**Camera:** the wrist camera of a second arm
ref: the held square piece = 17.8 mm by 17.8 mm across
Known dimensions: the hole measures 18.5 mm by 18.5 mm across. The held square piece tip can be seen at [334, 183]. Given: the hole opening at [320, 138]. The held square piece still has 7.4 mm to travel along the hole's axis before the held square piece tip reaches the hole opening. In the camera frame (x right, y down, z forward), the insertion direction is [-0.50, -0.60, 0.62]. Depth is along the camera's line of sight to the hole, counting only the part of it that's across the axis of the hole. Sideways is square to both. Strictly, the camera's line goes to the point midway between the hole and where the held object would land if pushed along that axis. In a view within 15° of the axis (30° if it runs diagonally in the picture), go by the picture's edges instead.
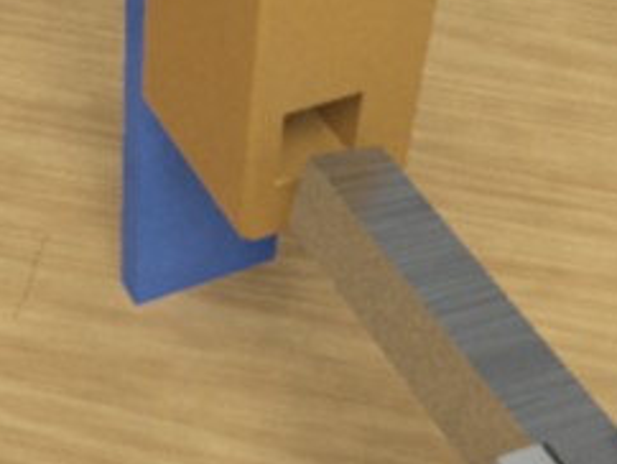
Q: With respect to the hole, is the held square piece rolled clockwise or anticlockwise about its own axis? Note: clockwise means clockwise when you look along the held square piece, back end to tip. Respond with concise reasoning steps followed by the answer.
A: Across its tip, its midline runs from [297, 189] to [369, 177]
Matched to the hole, that would run from [296, 195] to [370, 171]
So it's rolled about 10° clockwise
Final answer: clockwise
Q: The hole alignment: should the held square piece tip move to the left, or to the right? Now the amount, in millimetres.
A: right, 3.7 mm
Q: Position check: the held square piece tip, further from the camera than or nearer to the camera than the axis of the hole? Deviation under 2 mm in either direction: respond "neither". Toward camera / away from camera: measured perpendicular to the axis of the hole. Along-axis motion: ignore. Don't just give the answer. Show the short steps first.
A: Tip at [334, 183], hole at [320, 138]
Gap along the axis ≈ 7.4 mm
Pushed straight in, it lands at [316, 161]
Its miss has a component of 15.2 px further from the camera
Scale that way ≈ 2.93 px/mm
Offset = 15.2 / 2.93 = 5.2 mm
Final answer: further
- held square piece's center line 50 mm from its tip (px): [468, 354]
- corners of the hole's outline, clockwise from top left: [285, 116], [364, 92], [354, 158], [278, 183]
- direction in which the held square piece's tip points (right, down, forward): [-0.50, -0.60, 0.62]
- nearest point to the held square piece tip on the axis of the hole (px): [338, 160]
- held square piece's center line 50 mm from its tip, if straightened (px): [468, 354]
